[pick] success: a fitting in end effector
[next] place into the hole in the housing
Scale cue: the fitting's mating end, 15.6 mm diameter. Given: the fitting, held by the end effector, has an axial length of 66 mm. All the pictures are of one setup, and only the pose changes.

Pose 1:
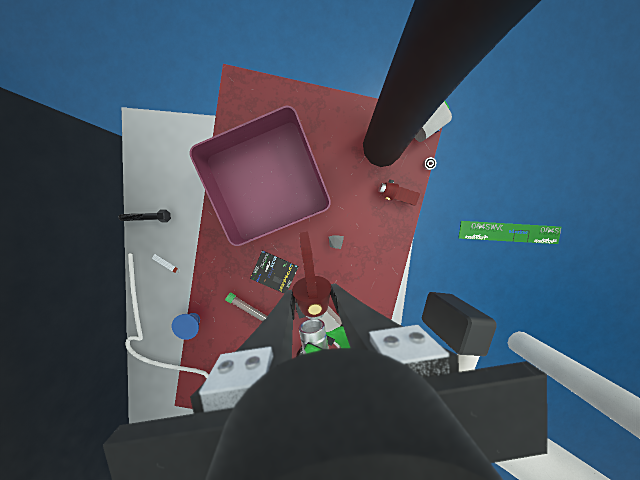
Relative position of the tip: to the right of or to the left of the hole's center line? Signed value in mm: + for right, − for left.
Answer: 4.5
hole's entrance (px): (311, 325)
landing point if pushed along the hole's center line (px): (317, 325)
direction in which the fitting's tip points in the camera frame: [0.11, 0.87, 0.48]

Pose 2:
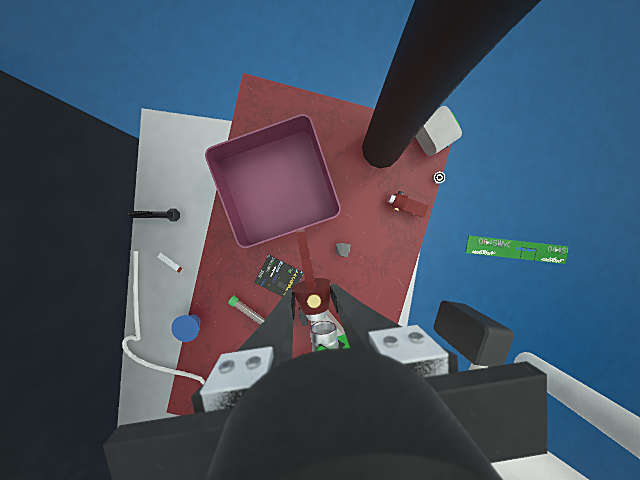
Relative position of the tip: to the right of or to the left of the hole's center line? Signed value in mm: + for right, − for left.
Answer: -3.6
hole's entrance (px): (323, 327)
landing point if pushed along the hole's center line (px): (318, 330)
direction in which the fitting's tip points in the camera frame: [0.19, 0.97, 0.14]

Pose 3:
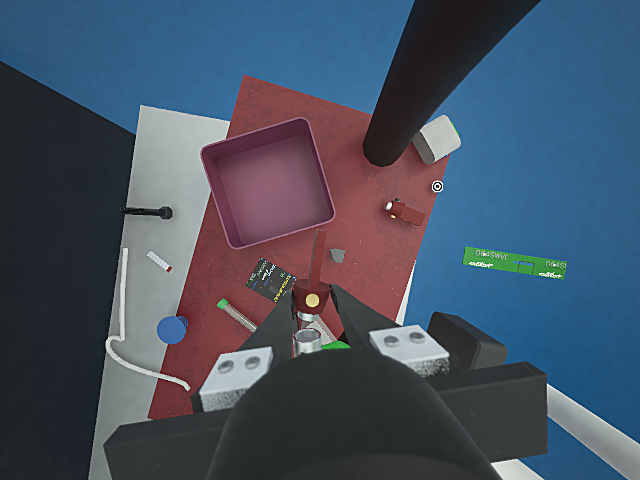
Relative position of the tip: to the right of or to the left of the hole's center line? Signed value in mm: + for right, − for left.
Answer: 1.7
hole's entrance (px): (306, 334)
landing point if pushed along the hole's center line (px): (308, 331)
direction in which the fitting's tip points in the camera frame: [-0.15, 0.99, 0.08]

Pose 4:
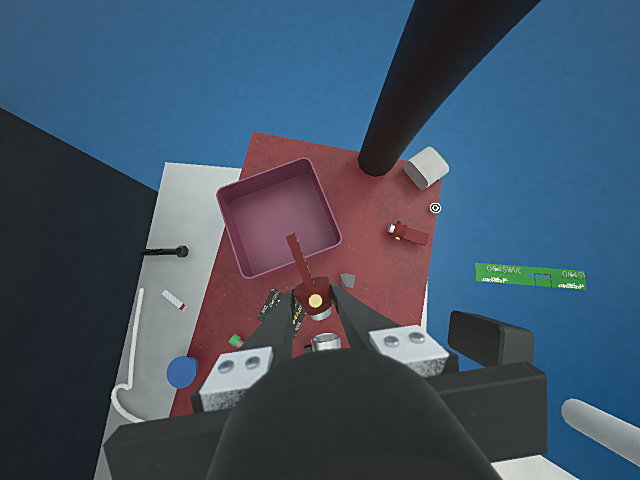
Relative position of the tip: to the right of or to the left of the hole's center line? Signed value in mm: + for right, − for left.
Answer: -0.1
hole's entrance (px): (325, 337)
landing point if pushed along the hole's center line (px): (324, 335)
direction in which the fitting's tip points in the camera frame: [0.35, 0.93, 0.14]

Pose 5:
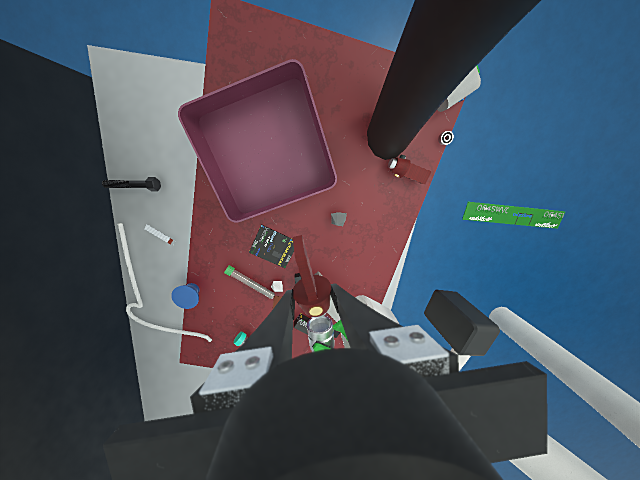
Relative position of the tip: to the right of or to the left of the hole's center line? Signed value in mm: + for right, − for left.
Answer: 0.0
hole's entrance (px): (319, 323)
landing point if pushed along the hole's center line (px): (319, 321)
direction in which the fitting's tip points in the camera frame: [0.20, 0.80, 0.56]

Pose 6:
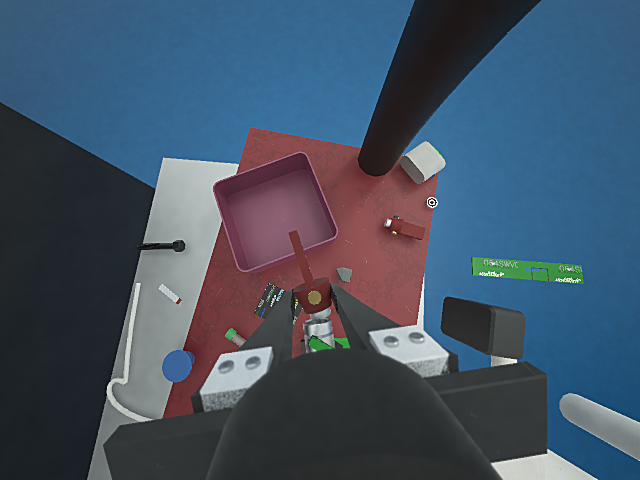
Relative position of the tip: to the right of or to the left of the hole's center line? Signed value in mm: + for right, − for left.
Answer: 3.7
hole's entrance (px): (316, 320)
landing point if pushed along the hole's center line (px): (321, 318)
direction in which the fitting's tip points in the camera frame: [0.32, 0.95, 0.01]

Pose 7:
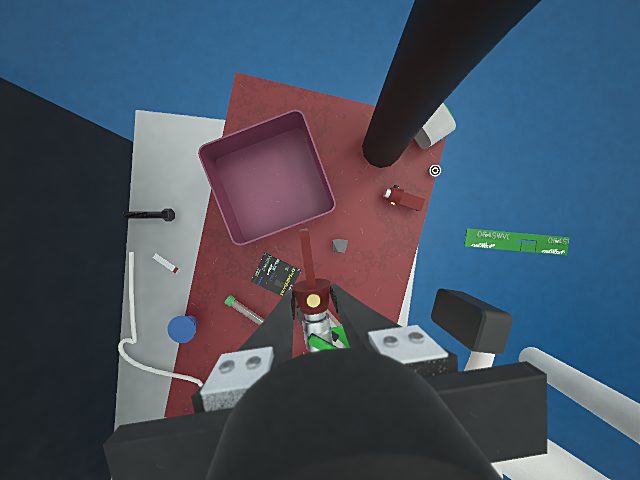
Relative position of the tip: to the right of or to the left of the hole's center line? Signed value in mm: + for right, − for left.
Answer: 0.0
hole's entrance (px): (315, 317)
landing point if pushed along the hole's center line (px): (315, 317)
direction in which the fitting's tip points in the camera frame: [0.13, 0.98, 0.12]

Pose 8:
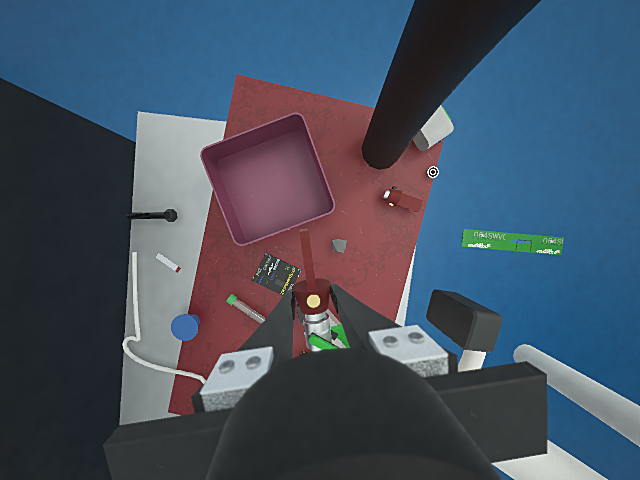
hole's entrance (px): (315, 317)
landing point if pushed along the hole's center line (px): (316, 321)
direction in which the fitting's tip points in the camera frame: [0.13, 0.98, 0.13]
